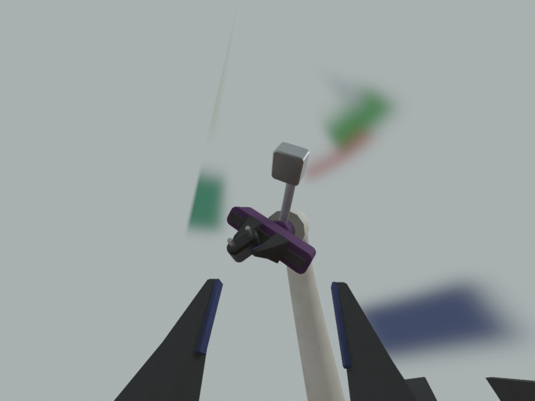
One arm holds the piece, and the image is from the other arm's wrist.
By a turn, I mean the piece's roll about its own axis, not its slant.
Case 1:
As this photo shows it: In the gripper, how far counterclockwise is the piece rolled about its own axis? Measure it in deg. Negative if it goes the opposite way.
-17.9
